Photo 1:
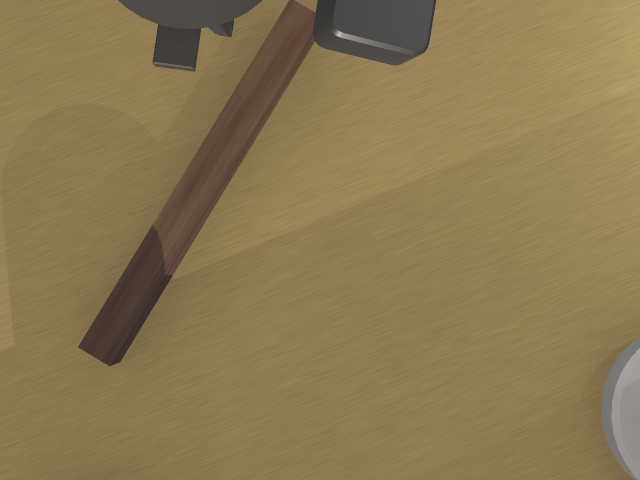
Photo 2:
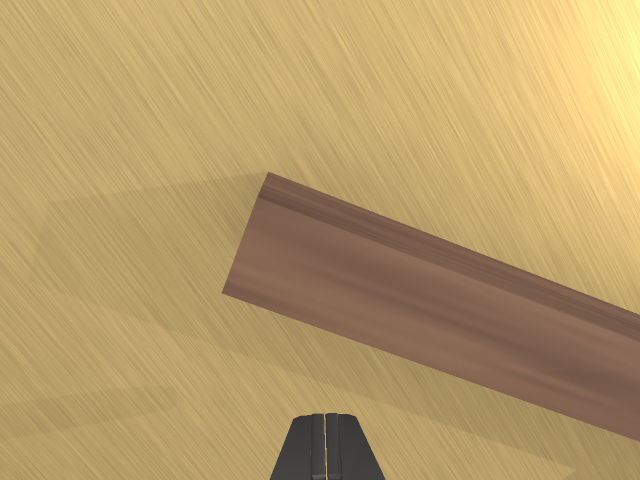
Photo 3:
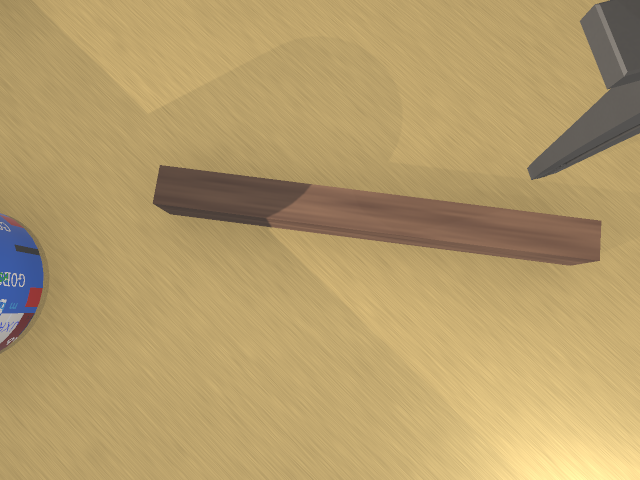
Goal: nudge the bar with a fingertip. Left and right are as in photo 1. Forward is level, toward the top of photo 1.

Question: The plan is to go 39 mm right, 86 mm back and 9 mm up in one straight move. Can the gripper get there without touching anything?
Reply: No.
